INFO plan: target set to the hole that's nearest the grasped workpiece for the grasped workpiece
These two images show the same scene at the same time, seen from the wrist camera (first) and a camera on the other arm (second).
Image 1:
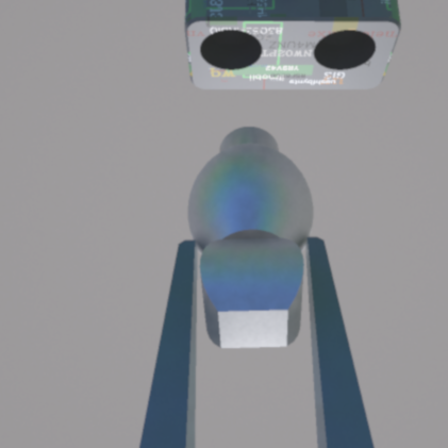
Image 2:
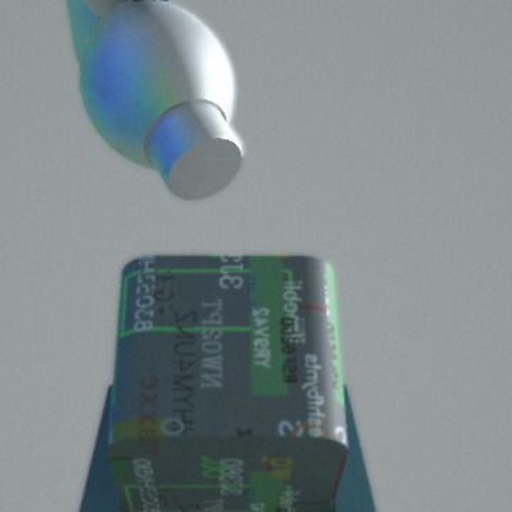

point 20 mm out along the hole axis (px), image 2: x=208, y=204

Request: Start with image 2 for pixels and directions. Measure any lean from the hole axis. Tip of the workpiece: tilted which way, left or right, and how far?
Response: 24° to the right

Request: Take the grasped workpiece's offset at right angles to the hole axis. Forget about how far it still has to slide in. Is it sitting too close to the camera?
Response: No

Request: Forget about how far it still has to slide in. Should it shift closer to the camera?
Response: Yes
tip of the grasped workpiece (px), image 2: x=205, y=170
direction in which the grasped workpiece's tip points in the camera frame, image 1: [-0.03, -0.69, 0.73]
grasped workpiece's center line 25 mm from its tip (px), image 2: x=154, y=83
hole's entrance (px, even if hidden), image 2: x=206, y=301
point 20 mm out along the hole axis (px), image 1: x=231, y=111
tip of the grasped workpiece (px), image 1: x=249, y=150

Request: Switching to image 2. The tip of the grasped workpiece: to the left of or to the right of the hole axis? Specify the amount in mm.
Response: left, 1 mm
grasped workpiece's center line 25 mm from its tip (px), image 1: x=250, y=214
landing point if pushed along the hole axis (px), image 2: x=203, y=317
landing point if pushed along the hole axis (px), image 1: x=247, y=49
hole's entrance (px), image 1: x=231, y=50

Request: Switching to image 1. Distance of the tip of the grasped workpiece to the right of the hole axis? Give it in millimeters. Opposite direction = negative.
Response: +4

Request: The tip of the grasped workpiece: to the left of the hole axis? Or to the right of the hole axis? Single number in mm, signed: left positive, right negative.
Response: -4
